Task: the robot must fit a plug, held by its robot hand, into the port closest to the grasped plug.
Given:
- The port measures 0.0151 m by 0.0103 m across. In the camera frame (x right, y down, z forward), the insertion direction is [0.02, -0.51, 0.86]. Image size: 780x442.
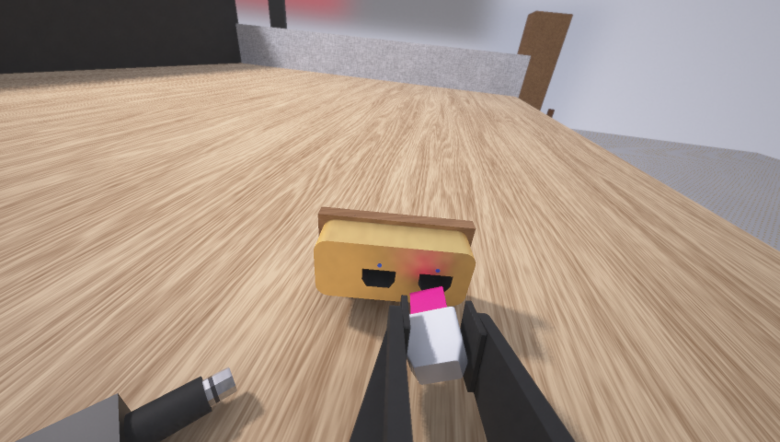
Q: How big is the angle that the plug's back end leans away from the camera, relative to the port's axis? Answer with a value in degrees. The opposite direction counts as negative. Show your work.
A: If it were straight, the plug would be seen about 47° from end-on
It's seen about 41° from end-on
Its back end leans 47 - 41 = 6° nearer to the camera, so its tip points further from the camera
Answer: -6

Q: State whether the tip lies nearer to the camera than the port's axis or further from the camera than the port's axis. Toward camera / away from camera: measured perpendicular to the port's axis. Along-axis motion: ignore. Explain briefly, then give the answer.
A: Tip at [428, 297], port at [434, 283]
Gap along the axis ≈ 5.5 mm
Pushed straight in, it lands at [427, 288]
Its miss has a component of 4.3 px further from the camera
Scale that way ≈ 1.61 px/mm
Offset = 4.3 / 1.61 = 2.7 mm
Answer: Further

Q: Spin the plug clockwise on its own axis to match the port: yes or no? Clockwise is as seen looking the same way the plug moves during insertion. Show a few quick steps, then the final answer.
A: Across its tip, its midline runs from [412, 301] to [444, 294]
Matched to the port, that would run from [412, 296] to [444, 299]
So it's rolled about 21° anticlockwise
Answer: Yes
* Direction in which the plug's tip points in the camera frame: [0.02, -0.42, 0.91]
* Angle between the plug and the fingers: 9°
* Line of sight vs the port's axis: 44°
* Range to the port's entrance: 13.4 cm
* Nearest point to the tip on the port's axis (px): [435, 292]
